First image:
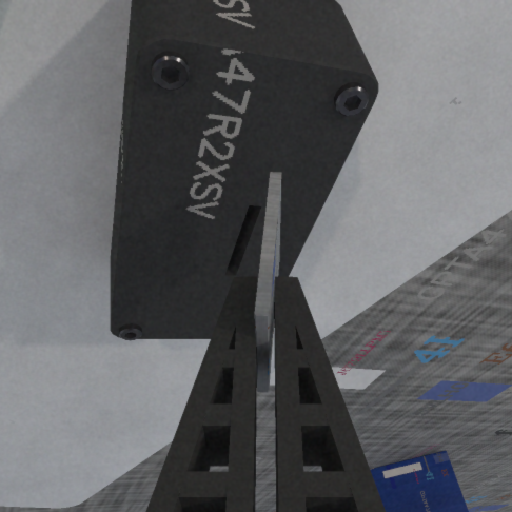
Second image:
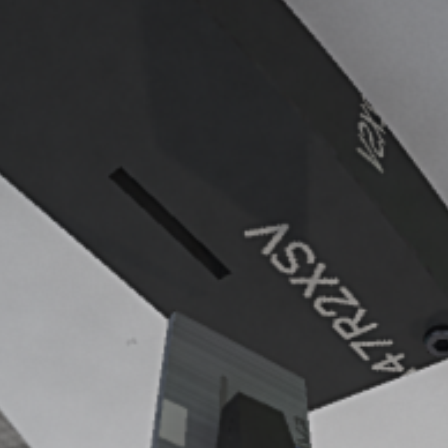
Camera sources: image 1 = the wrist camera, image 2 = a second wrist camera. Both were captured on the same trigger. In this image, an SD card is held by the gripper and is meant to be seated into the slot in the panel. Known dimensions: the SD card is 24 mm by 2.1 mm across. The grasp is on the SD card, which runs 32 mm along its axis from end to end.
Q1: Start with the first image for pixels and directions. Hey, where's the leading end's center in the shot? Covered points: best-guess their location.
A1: [275, 219]
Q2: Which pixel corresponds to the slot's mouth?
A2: [241, 243]
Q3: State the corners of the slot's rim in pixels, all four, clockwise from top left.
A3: [249, 205], [261, 206], [235, 275], [224, 275]
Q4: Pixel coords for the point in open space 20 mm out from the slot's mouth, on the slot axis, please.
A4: [254, 313]
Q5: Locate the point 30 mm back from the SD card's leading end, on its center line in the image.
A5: [263, 347]
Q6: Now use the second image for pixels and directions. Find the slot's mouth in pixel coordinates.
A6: [172, 225]
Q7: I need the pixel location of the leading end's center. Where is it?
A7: [238, 349]
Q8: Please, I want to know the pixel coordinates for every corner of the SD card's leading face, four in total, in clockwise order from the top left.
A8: [175, 309], [304, 378], [296, 386], [168, 319]
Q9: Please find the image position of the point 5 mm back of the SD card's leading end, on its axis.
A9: [238, 369]
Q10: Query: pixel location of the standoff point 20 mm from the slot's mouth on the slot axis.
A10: [136, 315]
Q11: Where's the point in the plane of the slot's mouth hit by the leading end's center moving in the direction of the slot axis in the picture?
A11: [249, 304]
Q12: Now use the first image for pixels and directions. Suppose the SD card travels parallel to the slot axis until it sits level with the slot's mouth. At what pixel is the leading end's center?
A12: [266, 183]
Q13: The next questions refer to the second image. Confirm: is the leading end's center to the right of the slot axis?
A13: Yes
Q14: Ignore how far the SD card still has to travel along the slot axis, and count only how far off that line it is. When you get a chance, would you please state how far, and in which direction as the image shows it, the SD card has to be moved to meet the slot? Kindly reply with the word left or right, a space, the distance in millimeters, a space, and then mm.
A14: left 15.5 mm
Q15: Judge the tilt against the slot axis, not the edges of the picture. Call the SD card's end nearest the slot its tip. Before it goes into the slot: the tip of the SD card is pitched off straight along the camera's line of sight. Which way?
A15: Away from the lens
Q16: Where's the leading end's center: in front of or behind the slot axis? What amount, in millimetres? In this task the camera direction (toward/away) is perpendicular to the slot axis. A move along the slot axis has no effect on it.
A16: Behind, 11.3 mm
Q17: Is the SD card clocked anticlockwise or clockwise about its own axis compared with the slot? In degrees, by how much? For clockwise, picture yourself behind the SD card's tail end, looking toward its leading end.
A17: Anticlockwise, 16 degrees
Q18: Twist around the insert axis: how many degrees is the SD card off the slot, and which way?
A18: 16°, counterclockwise
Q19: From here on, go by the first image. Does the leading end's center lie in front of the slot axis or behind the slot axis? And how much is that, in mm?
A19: In front, 17.4 mm
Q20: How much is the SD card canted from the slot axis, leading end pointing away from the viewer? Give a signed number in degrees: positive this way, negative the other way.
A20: 4
